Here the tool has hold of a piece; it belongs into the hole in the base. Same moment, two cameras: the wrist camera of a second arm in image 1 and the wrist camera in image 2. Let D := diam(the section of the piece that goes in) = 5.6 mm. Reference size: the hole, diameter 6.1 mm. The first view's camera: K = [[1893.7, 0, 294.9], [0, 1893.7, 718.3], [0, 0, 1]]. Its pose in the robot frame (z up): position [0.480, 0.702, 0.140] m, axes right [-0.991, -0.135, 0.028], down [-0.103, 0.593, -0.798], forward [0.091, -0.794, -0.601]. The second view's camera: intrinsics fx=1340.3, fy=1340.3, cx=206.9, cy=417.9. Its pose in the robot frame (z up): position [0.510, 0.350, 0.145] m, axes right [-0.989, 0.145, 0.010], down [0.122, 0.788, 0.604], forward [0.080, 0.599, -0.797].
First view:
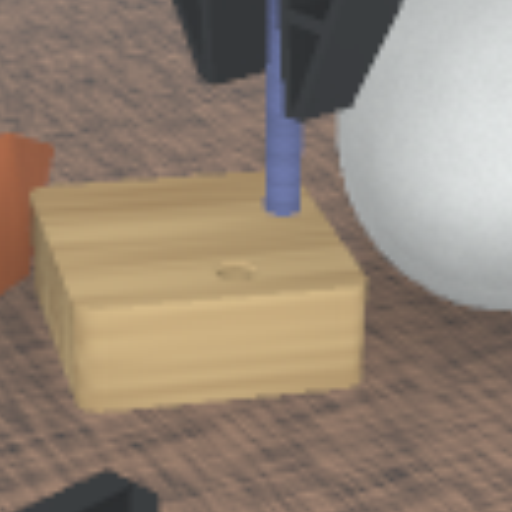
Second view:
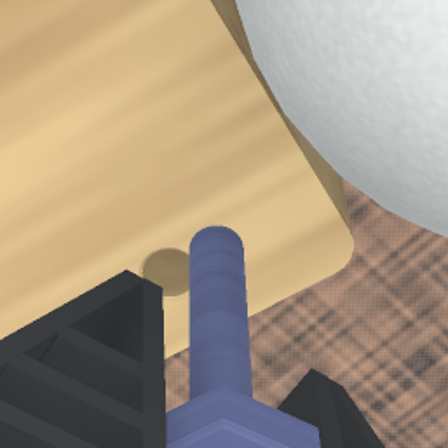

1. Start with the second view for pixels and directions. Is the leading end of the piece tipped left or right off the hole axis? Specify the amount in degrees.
0.0 deg
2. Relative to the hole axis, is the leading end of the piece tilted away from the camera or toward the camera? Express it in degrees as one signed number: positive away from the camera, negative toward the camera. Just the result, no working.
0.0
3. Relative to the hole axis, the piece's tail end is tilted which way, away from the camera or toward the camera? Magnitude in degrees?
0.0 deg
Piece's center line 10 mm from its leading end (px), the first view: (283, 146)
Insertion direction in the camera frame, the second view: [-0.01, -0.60, 0.80]
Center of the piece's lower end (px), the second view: (216, 249)
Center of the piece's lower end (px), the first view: (282, 208)
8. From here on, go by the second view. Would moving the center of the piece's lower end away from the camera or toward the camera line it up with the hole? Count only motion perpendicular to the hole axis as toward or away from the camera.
Away
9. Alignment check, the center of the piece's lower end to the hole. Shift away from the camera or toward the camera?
Away
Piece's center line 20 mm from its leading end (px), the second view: (219, 360)
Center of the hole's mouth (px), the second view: (169, 275)
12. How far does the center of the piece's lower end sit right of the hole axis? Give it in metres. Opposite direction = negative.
0.005
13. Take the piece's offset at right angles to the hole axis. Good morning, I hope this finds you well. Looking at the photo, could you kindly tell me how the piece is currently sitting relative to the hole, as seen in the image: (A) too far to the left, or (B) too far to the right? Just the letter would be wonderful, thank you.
B
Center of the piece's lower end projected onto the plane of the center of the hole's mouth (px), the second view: (215, 211)
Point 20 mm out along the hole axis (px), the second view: (167, 380)
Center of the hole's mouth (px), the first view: (236, 271)
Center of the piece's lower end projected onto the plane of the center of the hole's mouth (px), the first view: (280, 257)
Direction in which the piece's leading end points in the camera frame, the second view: [-0.01, -0.60, 0.80]
